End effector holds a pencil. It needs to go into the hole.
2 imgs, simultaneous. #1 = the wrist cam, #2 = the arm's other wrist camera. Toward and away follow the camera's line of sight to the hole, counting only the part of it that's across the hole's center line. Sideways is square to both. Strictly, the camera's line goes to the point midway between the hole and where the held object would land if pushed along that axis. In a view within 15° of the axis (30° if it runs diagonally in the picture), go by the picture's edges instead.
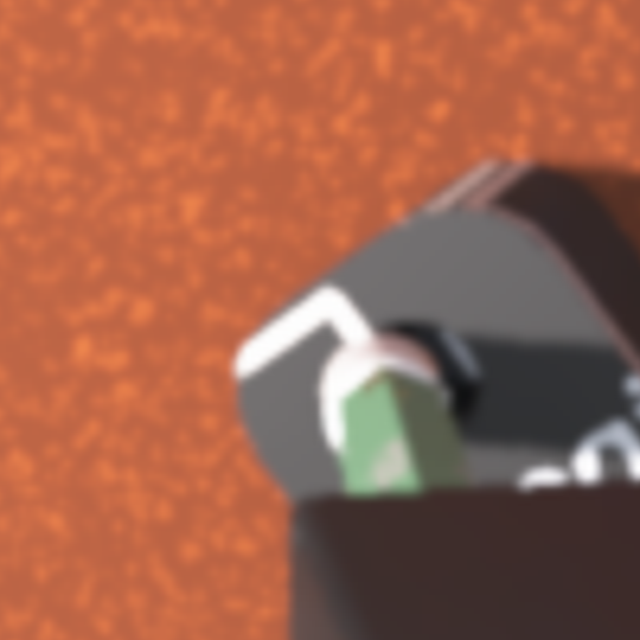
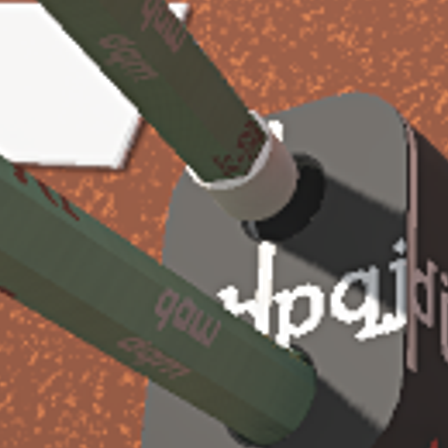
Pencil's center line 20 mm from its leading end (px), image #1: x=394, y=437
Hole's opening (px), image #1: x=415, y=383
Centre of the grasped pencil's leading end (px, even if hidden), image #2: x=258, y=184
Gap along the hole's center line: 2.2 mm
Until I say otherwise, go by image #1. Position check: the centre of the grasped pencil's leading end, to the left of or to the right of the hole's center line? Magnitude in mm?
Left, 2.6 mm
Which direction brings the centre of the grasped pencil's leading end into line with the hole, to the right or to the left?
Right
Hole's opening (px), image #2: x=283, y=198
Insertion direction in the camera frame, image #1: [0.40, -0.24, 0.88]
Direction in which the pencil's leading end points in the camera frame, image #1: [0.12, -0.21, 0.97]
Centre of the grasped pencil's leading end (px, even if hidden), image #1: x=381, y=388
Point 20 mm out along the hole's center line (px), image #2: x=191, y=123
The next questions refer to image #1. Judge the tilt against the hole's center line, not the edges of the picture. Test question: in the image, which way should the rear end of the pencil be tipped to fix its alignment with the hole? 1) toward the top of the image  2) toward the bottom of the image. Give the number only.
2
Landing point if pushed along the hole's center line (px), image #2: x=268, y=191
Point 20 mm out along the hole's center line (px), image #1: x=359, y=439
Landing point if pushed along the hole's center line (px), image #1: x=386, y=383
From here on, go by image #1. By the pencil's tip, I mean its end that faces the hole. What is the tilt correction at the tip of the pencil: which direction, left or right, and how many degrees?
Right, 16.8°
